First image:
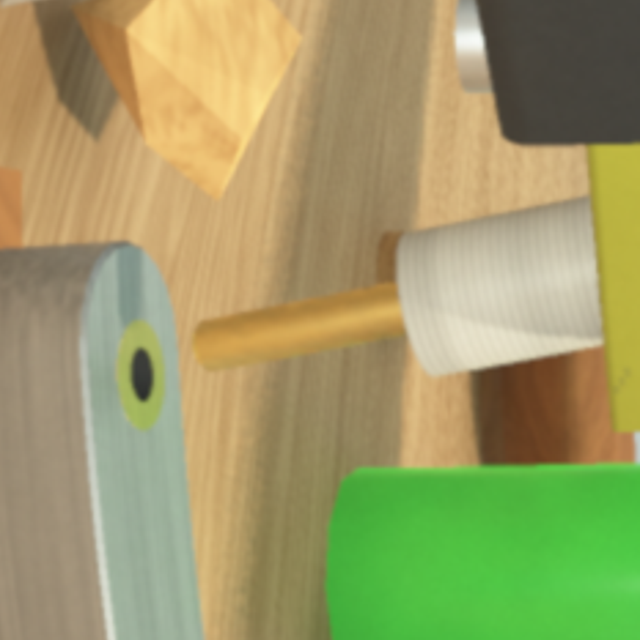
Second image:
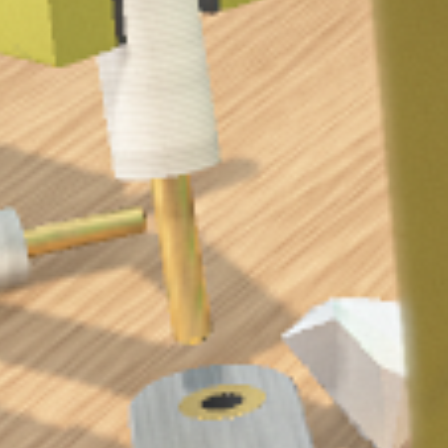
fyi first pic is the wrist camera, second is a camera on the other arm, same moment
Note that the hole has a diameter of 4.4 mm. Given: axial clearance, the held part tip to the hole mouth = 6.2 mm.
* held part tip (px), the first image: [200, 347]
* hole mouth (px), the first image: [141, 374]
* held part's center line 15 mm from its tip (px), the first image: [382, 311]
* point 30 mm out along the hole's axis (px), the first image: [510, 360]
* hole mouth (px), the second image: [222, 402]
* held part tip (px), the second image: [193, 340]
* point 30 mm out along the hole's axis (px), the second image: [191, 120]
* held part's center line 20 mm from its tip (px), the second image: [165, 147]
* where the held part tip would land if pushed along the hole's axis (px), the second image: [200, 397]
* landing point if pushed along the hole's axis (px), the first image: [128, 350]

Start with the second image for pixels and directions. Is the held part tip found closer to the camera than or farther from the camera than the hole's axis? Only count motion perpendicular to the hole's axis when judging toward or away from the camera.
farther

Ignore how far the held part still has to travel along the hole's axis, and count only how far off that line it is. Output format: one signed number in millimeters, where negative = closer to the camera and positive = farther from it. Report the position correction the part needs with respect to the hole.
-2.0

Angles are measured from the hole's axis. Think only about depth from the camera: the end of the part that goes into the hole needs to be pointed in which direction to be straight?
Away from the camera

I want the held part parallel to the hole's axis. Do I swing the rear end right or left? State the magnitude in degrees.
2° right

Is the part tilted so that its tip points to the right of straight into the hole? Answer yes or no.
yes

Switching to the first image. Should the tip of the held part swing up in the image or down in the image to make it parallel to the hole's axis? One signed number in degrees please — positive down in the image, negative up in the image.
-8

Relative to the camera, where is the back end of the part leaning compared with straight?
Toward the camera
